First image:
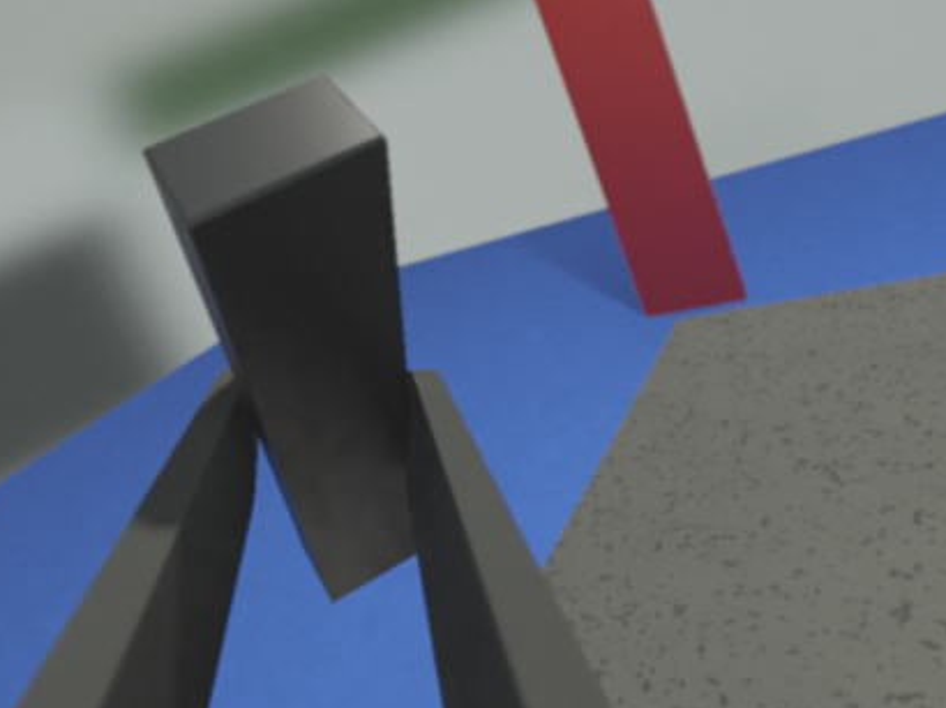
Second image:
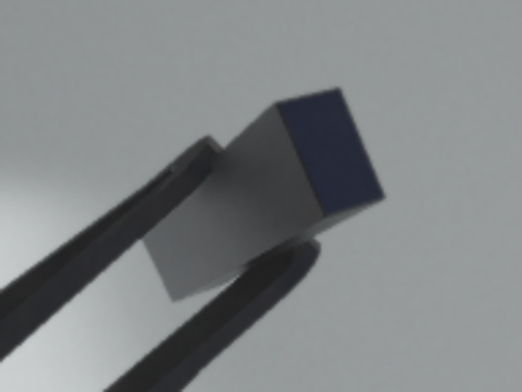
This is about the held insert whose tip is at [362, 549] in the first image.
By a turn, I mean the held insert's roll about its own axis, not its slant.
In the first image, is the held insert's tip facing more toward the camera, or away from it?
Away
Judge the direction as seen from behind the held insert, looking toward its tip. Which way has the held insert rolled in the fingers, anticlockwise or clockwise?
Anticlockwise
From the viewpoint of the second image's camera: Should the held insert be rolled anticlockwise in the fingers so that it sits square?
Yes
